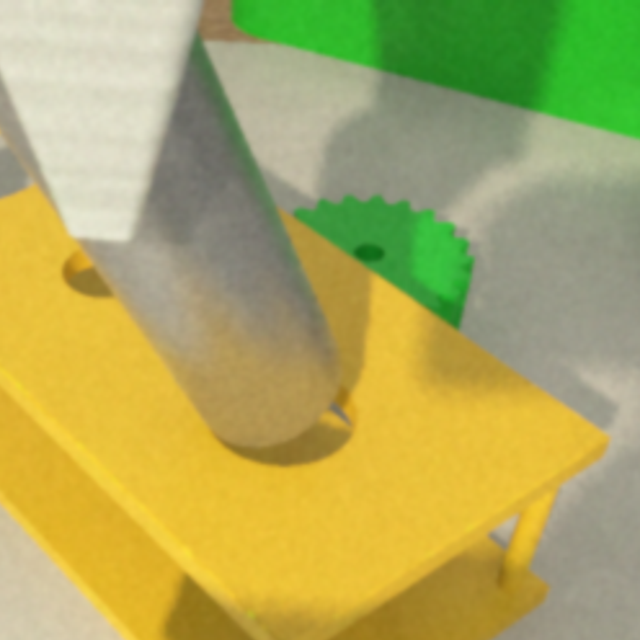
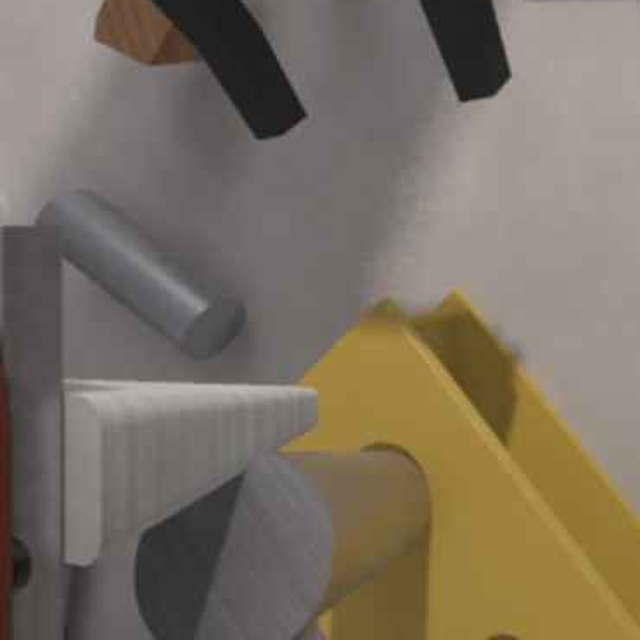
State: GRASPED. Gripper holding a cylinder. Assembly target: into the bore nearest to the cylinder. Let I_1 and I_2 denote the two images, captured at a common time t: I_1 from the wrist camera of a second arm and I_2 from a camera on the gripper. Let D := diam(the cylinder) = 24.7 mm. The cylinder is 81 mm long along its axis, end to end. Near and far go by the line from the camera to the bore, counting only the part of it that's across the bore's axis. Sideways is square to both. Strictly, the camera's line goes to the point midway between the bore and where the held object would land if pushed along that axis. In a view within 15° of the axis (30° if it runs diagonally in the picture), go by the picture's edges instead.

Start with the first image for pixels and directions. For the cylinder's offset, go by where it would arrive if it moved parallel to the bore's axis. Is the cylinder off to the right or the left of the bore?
It's off to the left.

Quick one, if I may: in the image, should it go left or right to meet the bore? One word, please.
right

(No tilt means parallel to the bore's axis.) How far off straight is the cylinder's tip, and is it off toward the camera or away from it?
18°, away from the camera

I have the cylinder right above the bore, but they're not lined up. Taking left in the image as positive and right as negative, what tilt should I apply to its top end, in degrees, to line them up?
-20°

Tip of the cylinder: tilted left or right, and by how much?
Right by 20°
